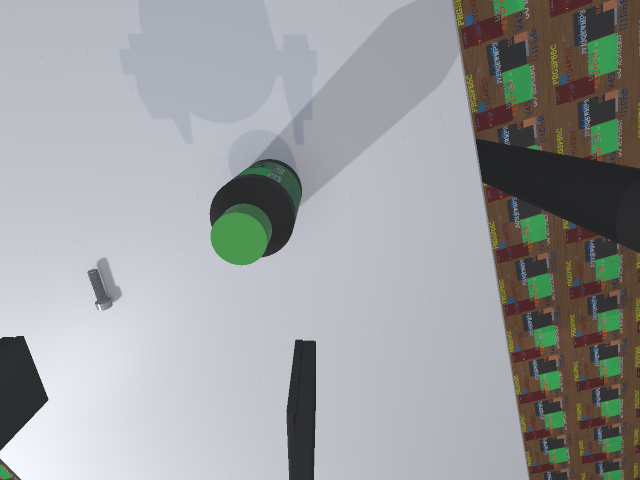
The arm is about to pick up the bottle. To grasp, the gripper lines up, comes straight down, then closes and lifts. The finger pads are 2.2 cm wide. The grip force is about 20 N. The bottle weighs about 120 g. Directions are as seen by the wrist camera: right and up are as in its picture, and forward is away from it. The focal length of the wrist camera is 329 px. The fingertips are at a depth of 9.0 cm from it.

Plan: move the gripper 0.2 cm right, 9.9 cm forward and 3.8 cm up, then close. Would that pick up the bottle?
Yes.

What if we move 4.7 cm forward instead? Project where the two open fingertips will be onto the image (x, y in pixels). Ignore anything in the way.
(134, 324) and (304, 326)

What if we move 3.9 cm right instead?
(179, 368) and (438, 371)

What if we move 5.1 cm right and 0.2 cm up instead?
(221, 362) and (481, 365)

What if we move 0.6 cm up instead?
(38, 346) and (296, 349)

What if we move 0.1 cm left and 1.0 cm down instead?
(35, 403) and (293, 407)

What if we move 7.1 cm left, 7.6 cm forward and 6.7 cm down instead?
(26, 441) and (166, 443)

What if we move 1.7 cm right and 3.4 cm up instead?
(101, 246) and (359, 248)
